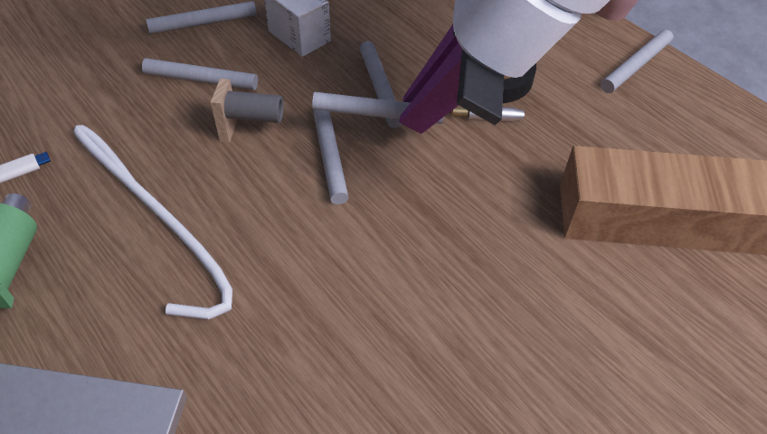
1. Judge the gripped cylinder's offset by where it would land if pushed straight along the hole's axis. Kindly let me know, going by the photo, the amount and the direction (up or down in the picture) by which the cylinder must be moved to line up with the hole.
Down, 6.9 mm
